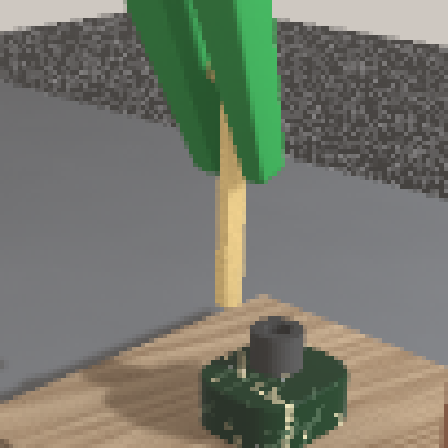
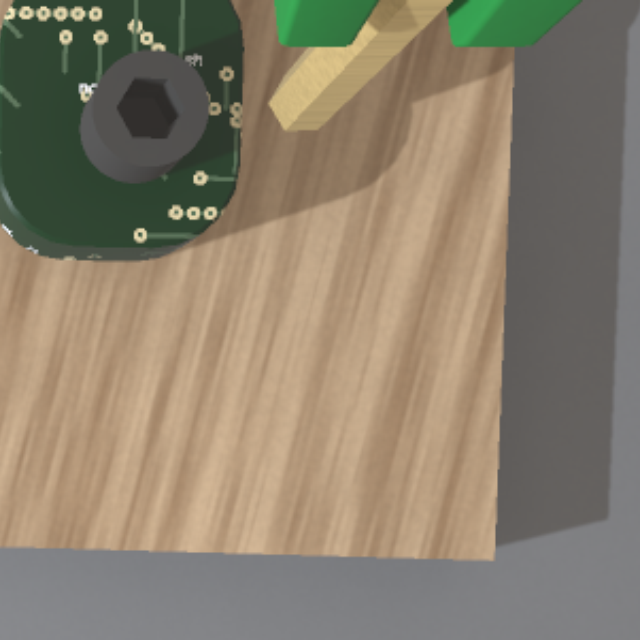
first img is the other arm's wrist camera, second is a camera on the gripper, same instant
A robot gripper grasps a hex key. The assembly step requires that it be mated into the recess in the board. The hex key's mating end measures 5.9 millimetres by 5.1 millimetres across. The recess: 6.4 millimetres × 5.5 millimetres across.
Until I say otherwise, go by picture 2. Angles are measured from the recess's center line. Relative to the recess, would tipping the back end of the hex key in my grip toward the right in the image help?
Yes
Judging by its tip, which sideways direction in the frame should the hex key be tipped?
Left
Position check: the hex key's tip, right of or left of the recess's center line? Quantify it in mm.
13.5 mm right
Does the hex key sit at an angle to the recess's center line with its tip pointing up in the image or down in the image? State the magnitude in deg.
2° down
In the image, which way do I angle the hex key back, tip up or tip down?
Tip up
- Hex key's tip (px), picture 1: (228, 303)
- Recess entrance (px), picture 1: (277, 328)
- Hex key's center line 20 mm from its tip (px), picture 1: (231, 214)
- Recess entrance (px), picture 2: (150, 108)
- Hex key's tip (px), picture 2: (300, 103)
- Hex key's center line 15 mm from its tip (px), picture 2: (347, 52)
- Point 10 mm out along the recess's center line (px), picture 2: (173, 79)
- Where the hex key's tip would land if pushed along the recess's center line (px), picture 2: (296, 106)
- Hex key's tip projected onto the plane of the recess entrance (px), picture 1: (228, 308)
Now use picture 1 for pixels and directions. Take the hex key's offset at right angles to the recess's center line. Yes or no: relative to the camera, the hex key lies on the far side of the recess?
Yes
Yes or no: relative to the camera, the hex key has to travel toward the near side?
Yes
